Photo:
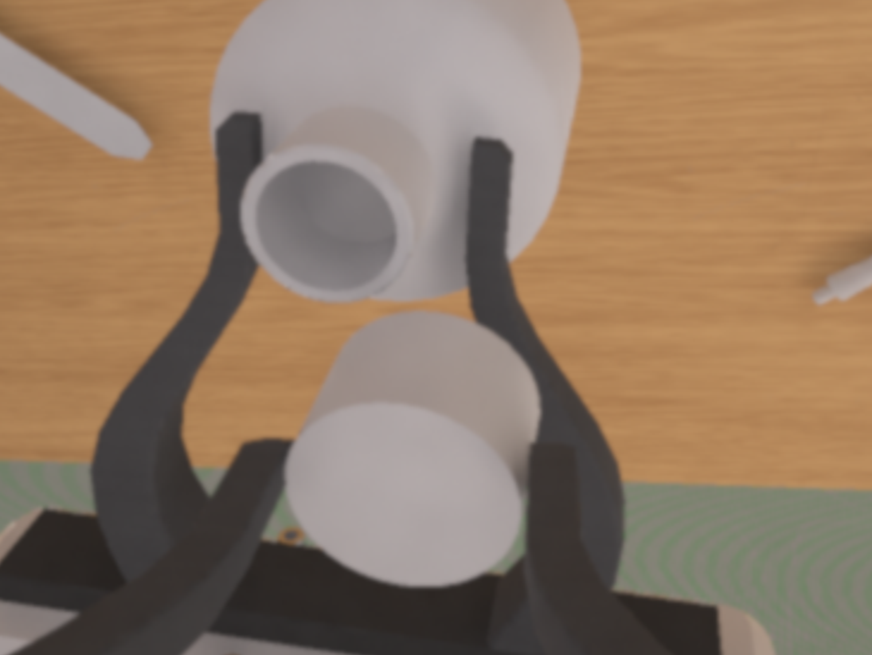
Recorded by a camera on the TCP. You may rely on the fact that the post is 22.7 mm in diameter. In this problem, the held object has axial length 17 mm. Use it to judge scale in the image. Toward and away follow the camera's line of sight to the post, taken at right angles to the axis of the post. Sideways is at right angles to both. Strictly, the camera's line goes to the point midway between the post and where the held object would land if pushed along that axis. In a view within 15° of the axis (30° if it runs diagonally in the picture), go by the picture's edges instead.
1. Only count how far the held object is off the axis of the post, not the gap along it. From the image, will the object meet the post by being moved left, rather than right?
Yes
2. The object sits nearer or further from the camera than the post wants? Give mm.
Further, 13 mm.
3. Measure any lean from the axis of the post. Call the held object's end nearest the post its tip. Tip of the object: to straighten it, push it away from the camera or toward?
Away
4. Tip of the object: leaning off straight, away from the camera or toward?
Toward
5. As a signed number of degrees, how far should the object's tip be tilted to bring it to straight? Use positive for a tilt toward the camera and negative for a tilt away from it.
-3°
